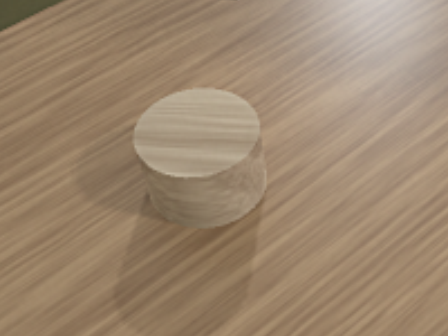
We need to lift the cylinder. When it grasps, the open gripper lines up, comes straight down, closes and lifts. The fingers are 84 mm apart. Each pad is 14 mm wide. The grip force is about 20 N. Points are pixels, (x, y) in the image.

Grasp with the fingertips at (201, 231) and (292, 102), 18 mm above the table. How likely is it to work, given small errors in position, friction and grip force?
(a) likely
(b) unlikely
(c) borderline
c
